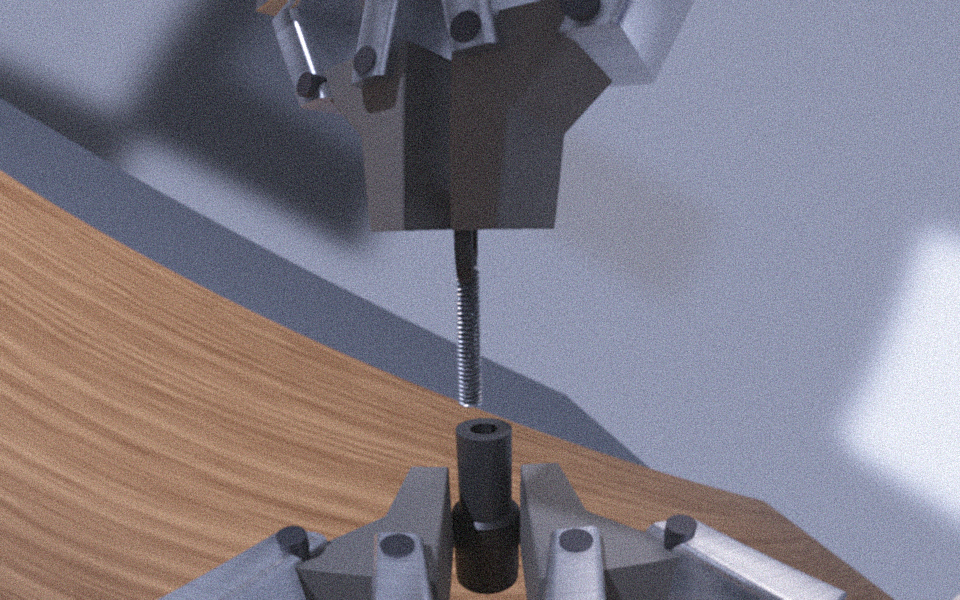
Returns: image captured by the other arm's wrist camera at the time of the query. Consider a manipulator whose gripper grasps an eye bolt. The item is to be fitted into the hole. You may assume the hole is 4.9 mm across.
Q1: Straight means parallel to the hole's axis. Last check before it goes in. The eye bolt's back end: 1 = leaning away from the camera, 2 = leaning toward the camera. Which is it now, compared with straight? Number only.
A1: 2

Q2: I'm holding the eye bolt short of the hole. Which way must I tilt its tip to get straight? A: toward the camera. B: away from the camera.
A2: A

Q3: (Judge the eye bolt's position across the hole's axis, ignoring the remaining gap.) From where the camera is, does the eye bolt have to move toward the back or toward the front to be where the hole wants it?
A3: back

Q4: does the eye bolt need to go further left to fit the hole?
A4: no

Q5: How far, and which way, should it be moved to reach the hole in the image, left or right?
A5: 2.2 mm right

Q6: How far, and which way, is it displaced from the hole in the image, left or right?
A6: 2.2 mm left
